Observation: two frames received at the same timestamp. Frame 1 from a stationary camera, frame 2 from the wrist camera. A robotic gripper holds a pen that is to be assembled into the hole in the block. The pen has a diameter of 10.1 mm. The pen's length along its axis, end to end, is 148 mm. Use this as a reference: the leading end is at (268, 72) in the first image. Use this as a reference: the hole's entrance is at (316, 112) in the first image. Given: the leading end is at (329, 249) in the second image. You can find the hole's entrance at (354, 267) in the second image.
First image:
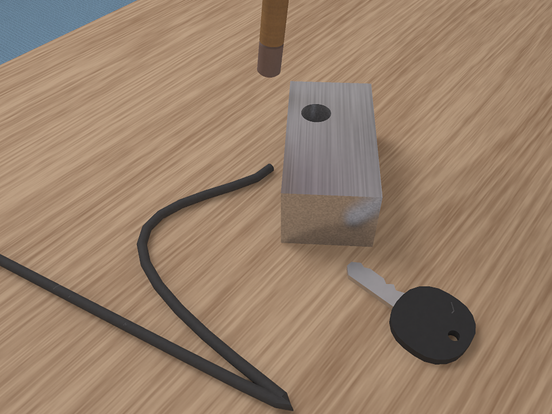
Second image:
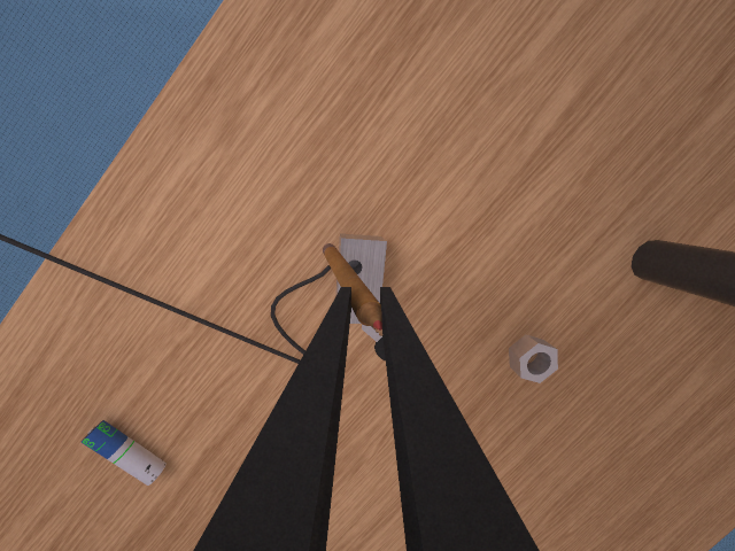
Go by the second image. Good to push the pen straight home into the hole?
No. Swing the pen's back end 6° left, pivoting on its leading end. Shift the pen 19.7 mm right and 16.5 mm toward the bottom of the picture. Then slide it straight in.
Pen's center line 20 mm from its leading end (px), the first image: (272, 29)
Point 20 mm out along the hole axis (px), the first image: (318, 71)
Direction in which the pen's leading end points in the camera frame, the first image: [-0.09, 0.68, 0.72]
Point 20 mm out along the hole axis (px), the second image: (356, 273)
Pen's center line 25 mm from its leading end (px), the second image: (333, 256)
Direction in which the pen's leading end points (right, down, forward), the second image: [-0.22, -0.25, 0.94]
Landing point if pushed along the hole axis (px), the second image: (329, 247)
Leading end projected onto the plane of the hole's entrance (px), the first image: (268, 91)
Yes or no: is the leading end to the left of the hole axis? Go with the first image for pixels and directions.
Yes
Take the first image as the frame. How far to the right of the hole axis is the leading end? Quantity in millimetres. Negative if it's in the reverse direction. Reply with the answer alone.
-20.5
